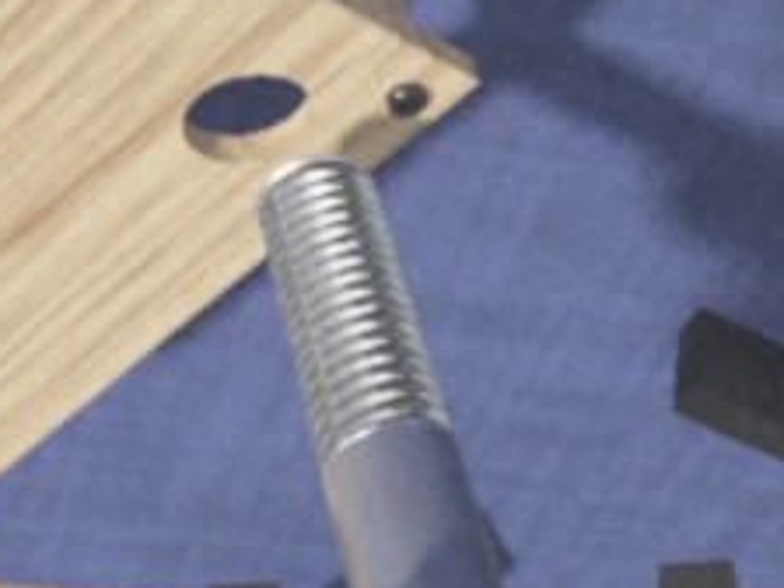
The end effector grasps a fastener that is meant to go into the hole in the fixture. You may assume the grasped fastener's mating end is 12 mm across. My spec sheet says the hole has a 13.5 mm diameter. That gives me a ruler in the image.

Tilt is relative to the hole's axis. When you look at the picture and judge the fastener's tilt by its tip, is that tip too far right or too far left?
The tip is too far left.

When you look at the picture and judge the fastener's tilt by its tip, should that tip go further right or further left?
The tip should go further right.

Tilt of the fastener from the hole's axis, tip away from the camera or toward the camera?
Away

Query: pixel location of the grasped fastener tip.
(315, 195)

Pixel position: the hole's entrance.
(249, 120)

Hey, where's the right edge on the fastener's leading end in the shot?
(373, 181)

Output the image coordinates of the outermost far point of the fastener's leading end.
(324, 235)

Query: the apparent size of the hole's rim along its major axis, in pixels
136 px

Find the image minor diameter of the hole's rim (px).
87 px

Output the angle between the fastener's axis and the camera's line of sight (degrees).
45°

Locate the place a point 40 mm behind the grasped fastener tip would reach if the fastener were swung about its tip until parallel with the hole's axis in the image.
(402, 571)

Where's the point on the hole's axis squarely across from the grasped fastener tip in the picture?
(267, 204)

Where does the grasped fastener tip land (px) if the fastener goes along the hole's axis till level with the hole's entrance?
(296, 111)

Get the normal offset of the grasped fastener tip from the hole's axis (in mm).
5 mm
